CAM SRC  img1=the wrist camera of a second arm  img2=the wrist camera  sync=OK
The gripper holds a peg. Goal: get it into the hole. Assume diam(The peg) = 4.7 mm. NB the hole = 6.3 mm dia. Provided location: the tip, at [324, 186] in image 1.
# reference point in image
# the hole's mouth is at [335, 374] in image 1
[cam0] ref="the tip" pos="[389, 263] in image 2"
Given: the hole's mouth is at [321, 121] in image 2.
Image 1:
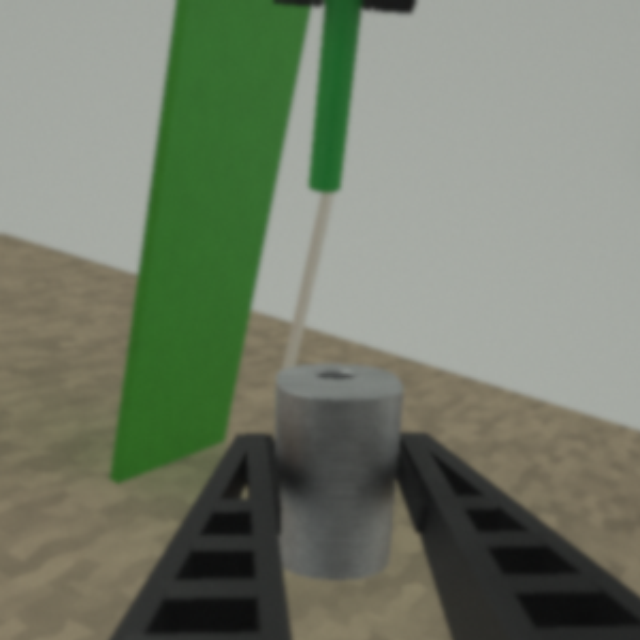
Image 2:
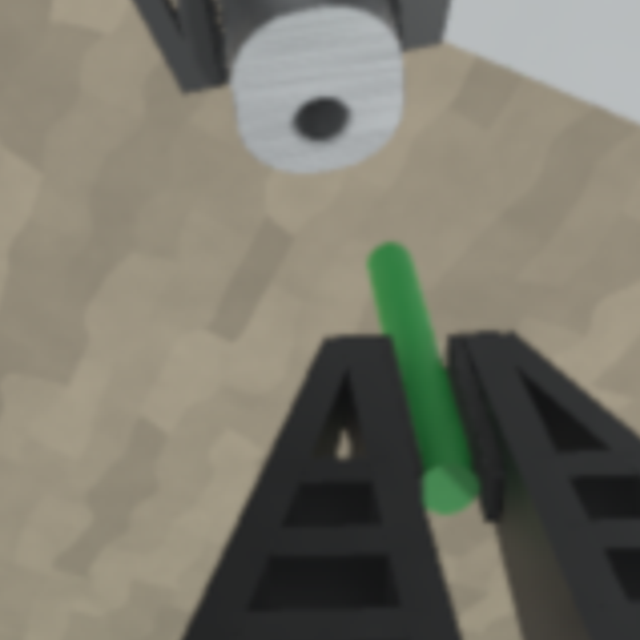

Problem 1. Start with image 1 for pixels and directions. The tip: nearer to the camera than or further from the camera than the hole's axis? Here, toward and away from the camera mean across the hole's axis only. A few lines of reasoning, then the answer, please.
Image 1: tip at [324, 186], hole at [335, 374]
Image 2: tip at [389, 263], hole at [321, 121]
Let g be the gap along the axis, d the offset away from image 1's camera, and s the offset to the right in image 1
s ≈ -3.0 mm
In image 1 it looks 26.2 mm out along the axis: 0.97 g + 0.22 d = 26.2
In image 2 it looks 15.2 mm out along the axis: 0.64 g + 0.76 d - 0.15 s = 15.2
Solving: g = 27.9 mm, d = -4.1 mm
Final answer: nearer
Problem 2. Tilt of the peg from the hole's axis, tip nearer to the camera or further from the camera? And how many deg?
19° further
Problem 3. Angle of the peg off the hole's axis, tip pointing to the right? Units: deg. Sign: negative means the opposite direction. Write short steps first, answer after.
Tip at [324, 186]
20 mm back along its center line: [341, 24]
If it were straight, that would be at [331, 23]
The difference has a component of 10.6 px to the right
At about 7.81 px/mm, that's 10.6 / 7.81 = 1.4 mm
Its rear end leans asin(1.4 / 20) = 4° that way, so its tip points to the left
Final answer: -4
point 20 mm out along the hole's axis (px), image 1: [342, 242]
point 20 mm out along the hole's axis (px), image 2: [347, 241]
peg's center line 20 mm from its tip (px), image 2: [413, 357]
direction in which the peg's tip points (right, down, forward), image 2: [-0.02, -0.54, 0.84]
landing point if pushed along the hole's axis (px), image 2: [349, 91]
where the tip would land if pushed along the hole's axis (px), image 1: [316, 379]
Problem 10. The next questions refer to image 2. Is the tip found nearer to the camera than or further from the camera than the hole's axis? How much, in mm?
3.2 mm nearer
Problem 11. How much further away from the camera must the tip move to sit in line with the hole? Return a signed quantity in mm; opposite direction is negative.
3.2
